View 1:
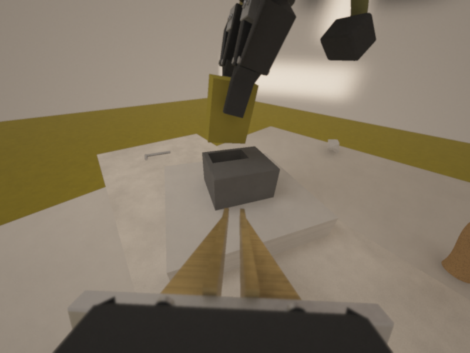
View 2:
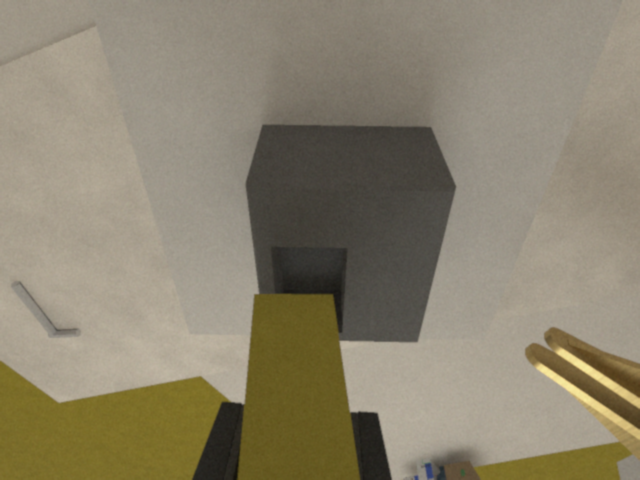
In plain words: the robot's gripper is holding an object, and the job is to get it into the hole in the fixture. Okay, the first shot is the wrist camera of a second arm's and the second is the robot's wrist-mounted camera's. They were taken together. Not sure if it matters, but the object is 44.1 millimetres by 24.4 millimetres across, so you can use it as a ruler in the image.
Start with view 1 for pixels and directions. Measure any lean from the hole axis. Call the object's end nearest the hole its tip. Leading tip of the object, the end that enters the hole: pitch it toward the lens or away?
Toward the lens
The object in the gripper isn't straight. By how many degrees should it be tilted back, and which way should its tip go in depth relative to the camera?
3.1°, tip toward the camera
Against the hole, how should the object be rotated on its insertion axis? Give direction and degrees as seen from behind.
Anticlockwise 3.8°
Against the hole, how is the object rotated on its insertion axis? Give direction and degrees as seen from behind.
Clockwise 3.8°
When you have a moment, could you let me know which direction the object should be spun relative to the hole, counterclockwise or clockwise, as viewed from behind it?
Counterclockwise
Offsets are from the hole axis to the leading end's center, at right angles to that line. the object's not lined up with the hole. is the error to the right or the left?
to the left
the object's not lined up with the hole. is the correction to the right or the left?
to the right
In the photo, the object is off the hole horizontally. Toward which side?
The left side
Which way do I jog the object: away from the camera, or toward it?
toward
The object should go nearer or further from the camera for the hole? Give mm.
Nearer, 4.3 mm.
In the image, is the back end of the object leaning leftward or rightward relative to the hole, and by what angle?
Rightward, 7.5°
